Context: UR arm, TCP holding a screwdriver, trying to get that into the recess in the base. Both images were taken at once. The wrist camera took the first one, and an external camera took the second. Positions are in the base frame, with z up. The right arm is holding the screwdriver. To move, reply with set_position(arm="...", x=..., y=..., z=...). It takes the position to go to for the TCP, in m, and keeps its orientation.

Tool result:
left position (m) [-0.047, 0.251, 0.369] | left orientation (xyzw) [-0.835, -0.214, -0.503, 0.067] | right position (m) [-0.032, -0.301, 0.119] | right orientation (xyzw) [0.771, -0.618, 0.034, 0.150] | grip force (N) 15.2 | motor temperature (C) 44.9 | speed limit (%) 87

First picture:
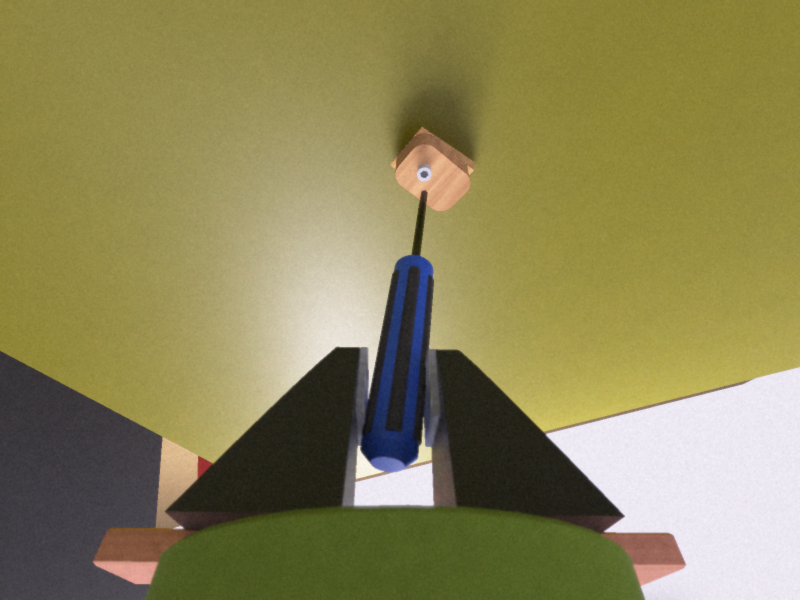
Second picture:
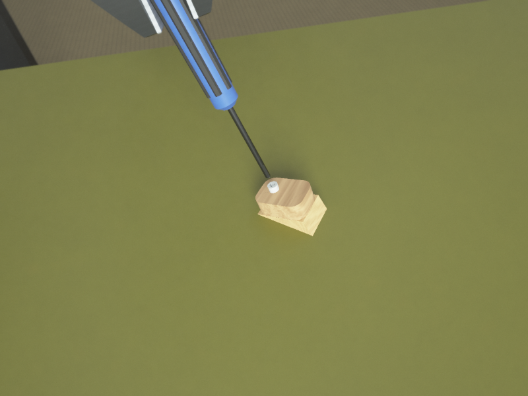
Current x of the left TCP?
-0.047
